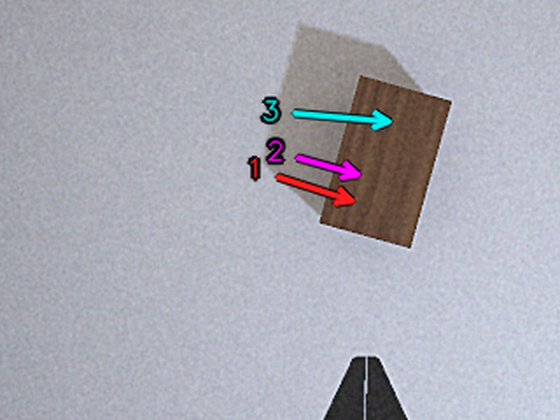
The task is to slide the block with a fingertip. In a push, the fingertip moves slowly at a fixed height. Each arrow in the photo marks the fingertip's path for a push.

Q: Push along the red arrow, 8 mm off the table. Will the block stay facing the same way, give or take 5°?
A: No.
